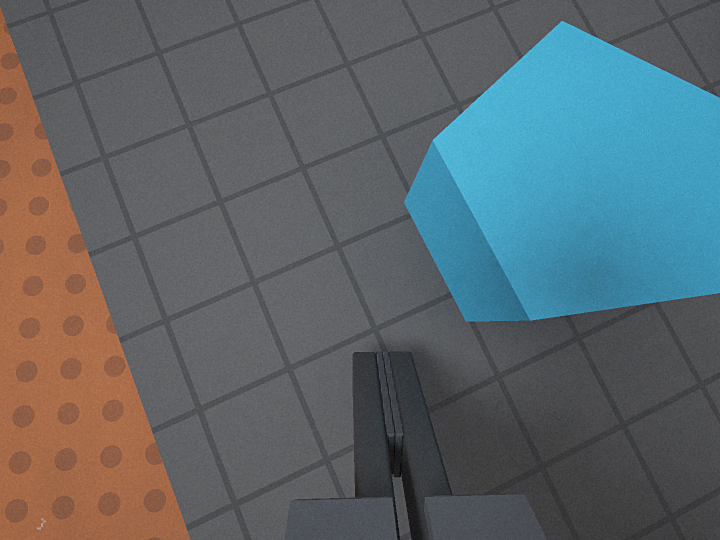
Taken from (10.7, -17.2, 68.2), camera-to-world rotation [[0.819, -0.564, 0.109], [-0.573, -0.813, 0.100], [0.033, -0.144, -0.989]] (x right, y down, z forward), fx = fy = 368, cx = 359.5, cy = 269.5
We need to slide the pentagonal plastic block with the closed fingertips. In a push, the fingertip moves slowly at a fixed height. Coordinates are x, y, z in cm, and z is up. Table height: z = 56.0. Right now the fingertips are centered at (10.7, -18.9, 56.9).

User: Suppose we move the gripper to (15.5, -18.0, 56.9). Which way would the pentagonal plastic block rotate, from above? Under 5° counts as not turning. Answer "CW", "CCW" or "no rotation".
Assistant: no rotation

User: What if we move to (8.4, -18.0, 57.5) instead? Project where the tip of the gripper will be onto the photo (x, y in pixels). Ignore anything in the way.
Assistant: (295, 394)
